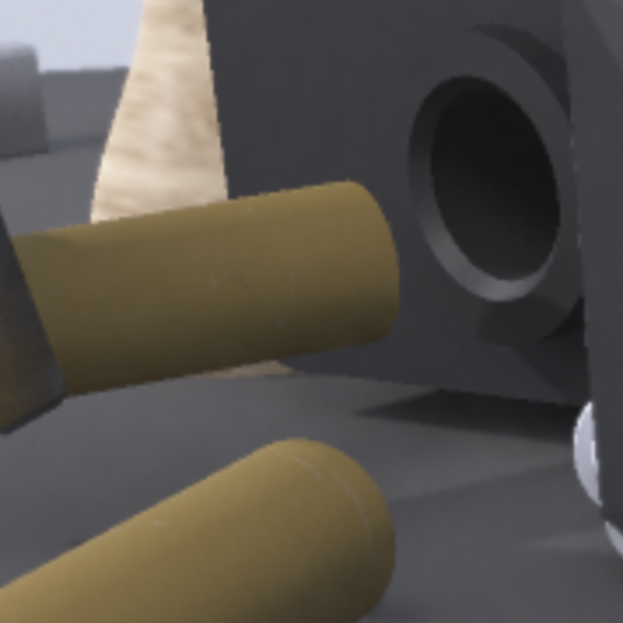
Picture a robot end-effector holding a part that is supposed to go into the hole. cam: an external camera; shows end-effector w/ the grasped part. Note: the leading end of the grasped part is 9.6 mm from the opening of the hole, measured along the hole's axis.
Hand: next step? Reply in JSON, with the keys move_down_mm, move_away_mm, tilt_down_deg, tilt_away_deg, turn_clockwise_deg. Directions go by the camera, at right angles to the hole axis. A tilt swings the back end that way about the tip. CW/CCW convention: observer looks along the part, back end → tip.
{"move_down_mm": -4.5, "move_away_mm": -10.9, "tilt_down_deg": 3, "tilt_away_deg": -11, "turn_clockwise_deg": 0}
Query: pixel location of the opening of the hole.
(481, 187)
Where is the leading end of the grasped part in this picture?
(359, 261)
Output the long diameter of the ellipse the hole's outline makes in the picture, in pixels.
196
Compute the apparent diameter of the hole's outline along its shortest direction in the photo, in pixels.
123
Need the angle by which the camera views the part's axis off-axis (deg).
63
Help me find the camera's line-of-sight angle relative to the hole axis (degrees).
50
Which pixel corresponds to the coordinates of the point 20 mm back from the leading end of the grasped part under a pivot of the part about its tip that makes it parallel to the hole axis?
(210, 296)
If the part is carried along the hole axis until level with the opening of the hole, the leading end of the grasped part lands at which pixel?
(428, 245)
